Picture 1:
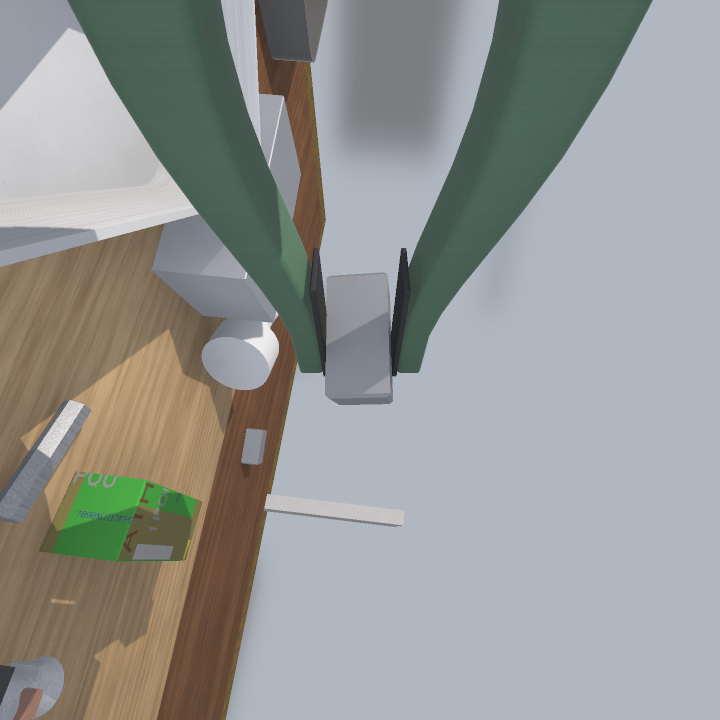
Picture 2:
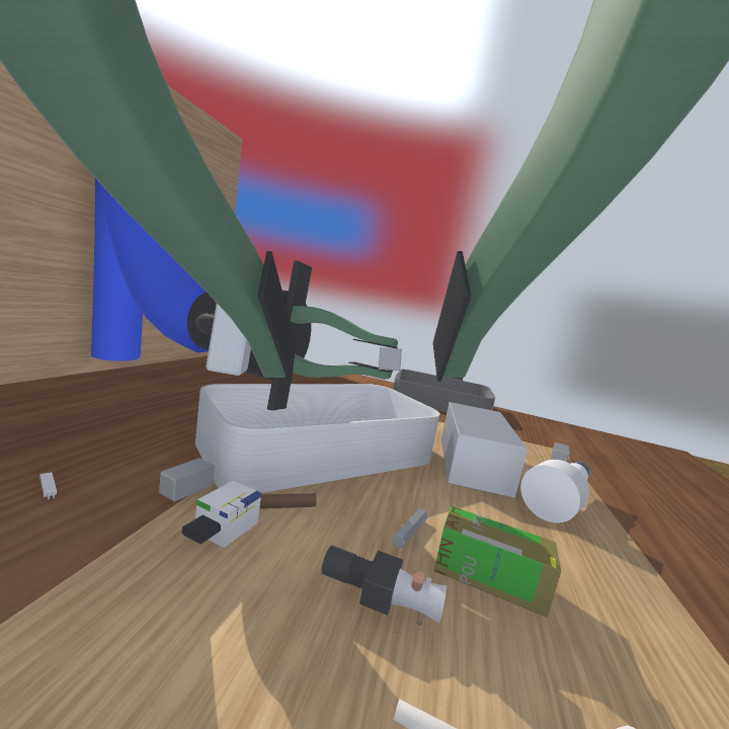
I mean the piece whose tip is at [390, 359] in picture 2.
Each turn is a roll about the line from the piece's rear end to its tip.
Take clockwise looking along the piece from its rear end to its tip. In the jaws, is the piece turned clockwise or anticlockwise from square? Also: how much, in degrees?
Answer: Clockwise, 7°

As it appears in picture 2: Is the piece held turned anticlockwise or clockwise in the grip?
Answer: Anticlockwise

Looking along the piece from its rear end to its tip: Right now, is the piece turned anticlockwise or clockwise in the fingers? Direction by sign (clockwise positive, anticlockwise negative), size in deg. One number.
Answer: +7

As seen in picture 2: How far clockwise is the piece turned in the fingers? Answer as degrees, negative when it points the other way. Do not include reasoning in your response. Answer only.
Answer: -7
